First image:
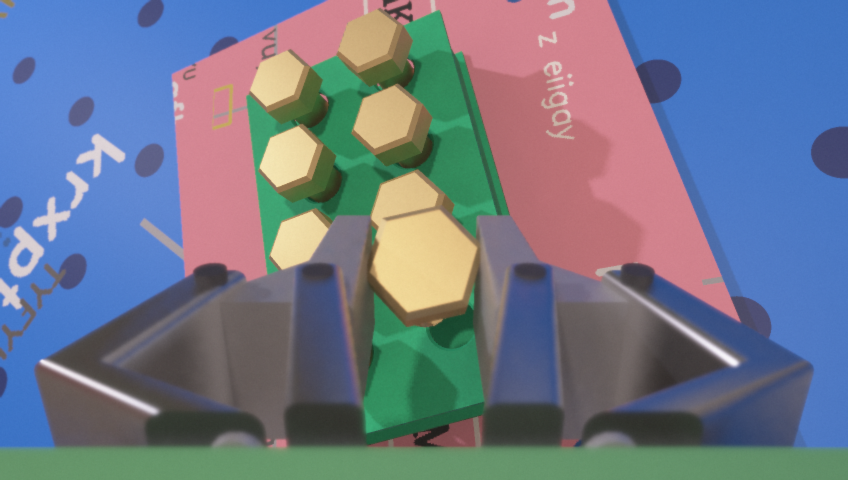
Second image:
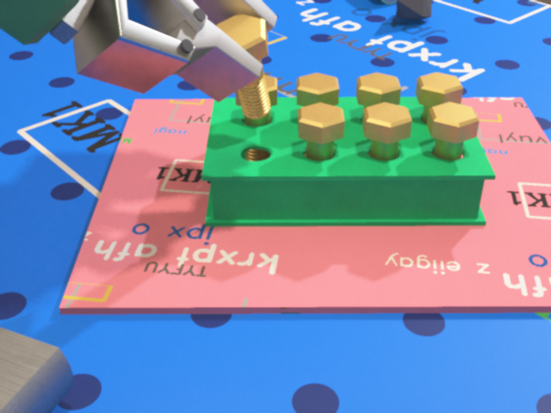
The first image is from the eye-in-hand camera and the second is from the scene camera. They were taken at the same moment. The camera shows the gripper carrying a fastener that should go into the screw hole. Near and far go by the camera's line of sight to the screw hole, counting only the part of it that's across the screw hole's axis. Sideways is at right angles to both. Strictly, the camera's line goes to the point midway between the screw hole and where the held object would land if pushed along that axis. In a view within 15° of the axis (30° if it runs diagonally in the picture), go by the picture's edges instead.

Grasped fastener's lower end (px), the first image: (423, 302)
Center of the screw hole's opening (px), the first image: (451, 323)
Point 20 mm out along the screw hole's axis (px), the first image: (424, 307)
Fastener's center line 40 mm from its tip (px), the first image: (423, 262)
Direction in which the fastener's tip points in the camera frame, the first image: [0.00, 0.27, 0.96]
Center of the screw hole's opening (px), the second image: (255, 152)
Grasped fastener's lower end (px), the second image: (256, 109)
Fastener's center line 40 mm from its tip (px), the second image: (239, 34)
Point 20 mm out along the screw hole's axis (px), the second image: (254, 110)
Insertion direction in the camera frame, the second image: [0.01, 0.82, 0.57]
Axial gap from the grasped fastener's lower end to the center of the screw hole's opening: 20.6 mm
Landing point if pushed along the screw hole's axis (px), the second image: (257, 152)
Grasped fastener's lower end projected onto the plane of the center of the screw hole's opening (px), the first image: (451, 319)

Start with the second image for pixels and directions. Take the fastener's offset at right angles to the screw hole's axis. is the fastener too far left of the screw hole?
no

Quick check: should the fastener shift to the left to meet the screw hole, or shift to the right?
It should shift to the left.

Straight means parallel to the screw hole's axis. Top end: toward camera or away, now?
toward

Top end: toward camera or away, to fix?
away

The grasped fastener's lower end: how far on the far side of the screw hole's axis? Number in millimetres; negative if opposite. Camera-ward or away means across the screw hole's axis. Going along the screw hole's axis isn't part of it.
-0.3

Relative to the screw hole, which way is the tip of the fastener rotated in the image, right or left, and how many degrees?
Right, 8 degrees
